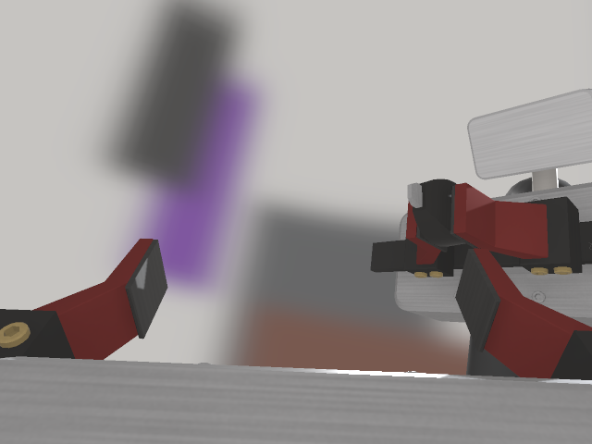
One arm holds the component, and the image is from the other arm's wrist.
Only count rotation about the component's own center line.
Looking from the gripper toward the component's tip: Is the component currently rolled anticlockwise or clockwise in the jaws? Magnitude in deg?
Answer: clockwise, 5°

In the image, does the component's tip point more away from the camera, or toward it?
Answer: toward

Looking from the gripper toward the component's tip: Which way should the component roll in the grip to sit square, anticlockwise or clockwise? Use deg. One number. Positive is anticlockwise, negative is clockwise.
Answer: 5
